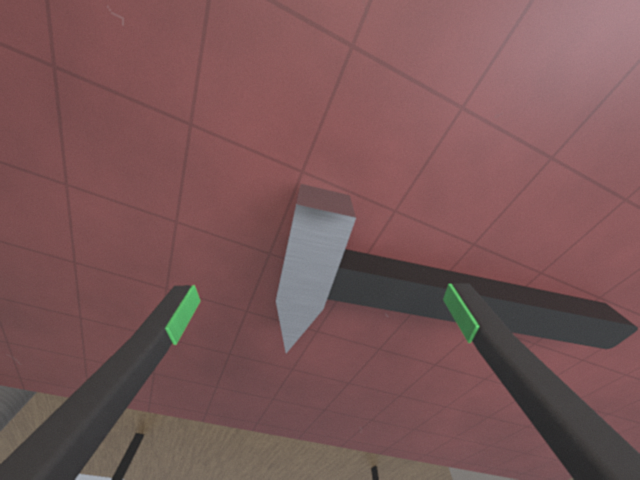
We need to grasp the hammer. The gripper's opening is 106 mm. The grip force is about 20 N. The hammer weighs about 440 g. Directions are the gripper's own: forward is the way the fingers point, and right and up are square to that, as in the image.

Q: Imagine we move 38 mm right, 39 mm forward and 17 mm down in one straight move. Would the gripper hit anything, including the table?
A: Yes
